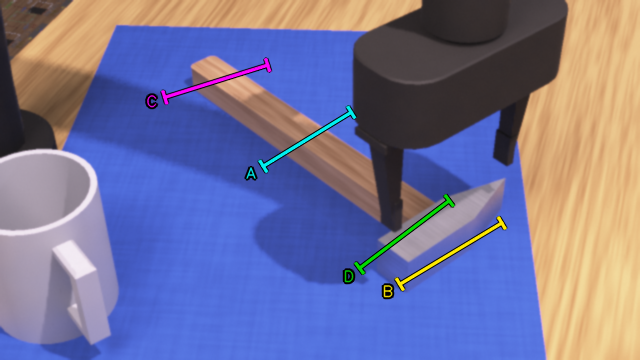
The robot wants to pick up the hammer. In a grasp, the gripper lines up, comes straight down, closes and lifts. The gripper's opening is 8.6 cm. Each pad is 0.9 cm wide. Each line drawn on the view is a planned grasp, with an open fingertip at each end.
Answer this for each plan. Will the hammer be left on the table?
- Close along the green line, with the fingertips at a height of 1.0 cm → No.
